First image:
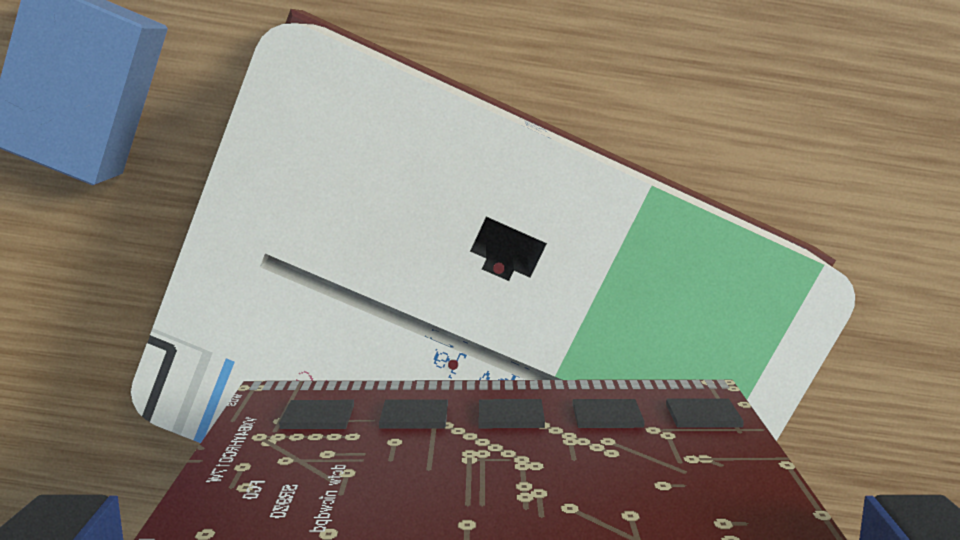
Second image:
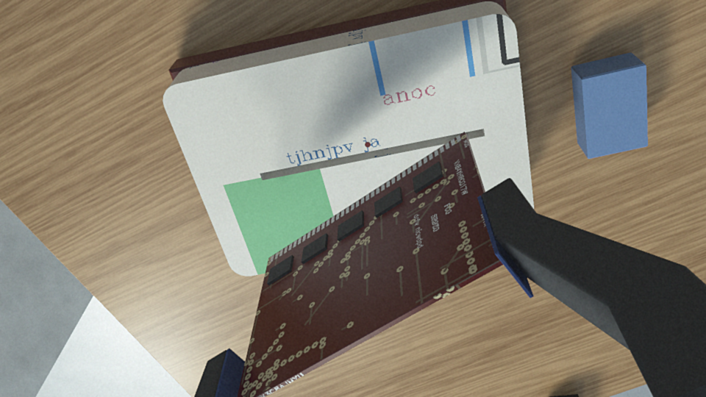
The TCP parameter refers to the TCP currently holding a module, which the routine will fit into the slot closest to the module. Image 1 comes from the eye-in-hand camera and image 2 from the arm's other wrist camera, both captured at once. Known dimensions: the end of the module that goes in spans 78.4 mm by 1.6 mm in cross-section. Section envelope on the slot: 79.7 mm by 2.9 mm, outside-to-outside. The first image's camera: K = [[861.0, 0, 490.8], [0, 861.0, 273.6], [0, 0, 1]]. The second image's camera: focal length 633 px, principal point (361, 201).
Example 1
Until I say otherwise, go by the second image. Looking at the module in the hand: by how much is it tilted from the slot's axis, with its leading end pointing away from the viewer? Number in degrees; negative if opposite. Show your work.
If it were straight, the module would be seen about 31° from end-on
It's seen about 31° from end-on
Its rear end leans 31 - 31 = 0°
=> 0
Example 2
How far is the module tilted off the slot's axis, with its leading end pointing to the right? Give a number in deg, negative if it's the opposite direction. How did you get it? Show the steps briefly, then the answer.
Leading end at (362, 199)
50 mm back along its center line: (360, 301)
If it were straight, that would be at (361, 300)
The difference has a component of 0.9 px to the left
At about 3.95 px/mm, that's 0.9 / 3.95 = 0.2 mm
Its rear end leans asin(0.2 / 50) = 0° that way
=> 0
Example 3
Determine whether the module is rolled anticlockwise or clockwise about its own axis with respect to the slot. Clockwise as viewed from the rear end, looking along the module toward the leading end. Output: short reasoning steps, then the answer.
Across its leading end, its midline runs from (274, 256) to (461, 136)
Matched to the slot, that would run from (250, 220) to (478, 177)
So it's rolled about 24° anticlockwise
=> Anticlockwise
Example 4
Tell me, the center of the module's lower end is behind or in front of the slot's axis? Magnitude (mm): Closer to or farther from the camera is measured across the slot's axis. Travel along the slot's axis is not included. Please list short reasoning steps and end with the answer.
The second image: leading end at (362, 199), slot at (370, 155)
The first image: leading end at (488, 384), slot at (462, 345)
Let g be the gap along the axis, d the offset away from the second image's camera, and s the offset to the right in the second image
s ≈ -2.8 mm
In the second image it looks 14.3 mm out along the axis: 0.45 g + 0.89 d + 0.01 s = 14.3
In the first image it looks 5.9 mm out along the axis: 0.35 g - 0.8 d - 0.49 s = 5.9
Solving: g = 23.1 mm, d = 4.4 mm
=> Behind, 4.4 mm
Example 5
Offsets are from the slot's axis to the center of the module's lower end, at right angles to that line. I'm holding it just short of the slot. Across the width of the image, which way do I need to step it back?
To the right.
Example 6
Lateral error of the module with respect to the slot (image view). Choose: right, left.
Left
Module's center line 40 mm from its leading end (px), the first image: (490, 519)
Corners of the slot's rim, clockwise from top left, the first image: (267, 254), (652, 417), (645, 430), (262, 268)
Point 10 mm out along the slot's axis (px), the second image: (370, 168)
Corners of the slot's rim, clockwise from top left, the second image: (261, 173), (482, 128), (483, 136), (263, 180)
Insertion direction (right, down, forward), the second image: [0.00, -0.51, 0.86]
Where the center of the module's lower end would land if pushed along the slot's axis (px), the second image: (362, 166)
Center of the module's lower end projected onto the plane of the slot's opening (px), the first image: (488, 335)
